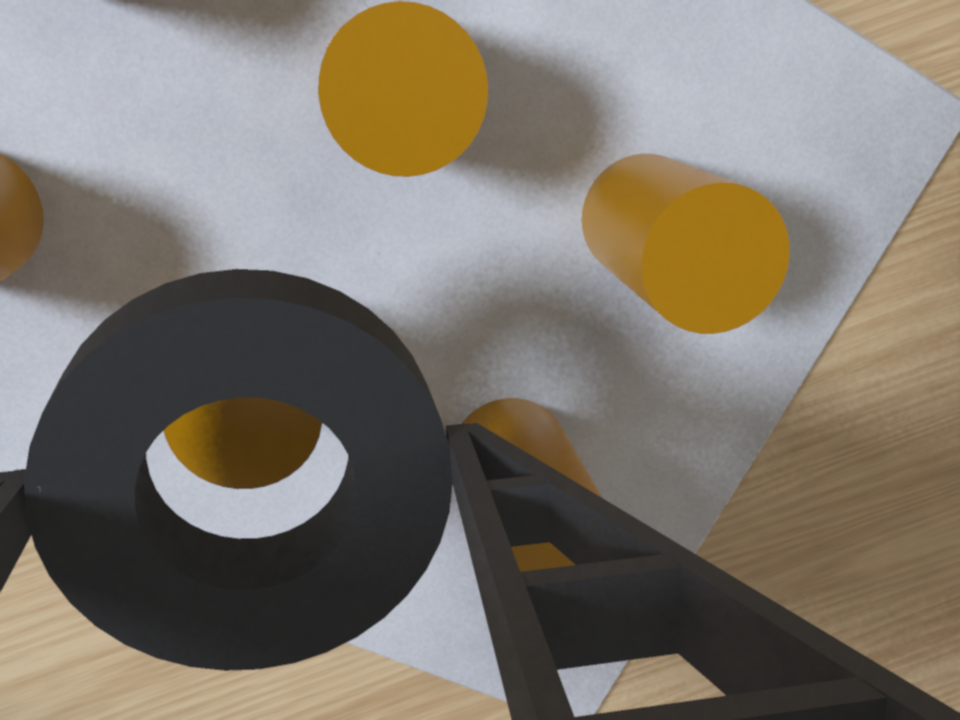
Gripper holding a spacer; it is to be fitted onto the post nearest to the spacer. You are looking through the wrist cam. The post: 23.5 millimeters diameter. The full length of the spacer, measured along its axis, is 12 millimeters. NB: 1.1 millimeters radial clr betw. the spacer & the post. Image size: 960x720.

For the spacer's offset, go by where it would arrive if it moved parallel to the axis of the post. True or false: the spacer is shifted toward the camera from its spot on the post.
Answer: True
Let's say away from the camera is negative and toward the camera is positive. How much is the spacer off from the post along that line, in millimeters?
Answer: +3 mm
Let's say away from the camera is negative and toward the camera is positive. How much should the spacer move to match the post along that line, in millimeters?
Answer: -3 mm
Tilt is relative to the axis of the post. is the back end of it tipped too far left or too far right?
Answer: right
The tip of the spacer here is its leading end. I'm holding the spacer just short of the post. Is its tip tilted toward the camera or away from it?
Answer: Toward the camera.
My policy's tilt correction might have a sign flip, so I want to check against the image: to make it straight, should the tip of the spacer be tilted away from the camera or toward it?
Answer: The tip should be tilted away from the camera.
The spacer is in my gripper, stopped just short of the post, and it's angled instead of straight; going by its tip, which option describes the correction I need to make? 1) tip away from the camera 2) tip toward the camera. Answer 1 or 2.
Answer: 1
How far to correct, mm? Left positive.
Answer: 2 mm
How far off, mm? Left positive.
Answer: -2 mm
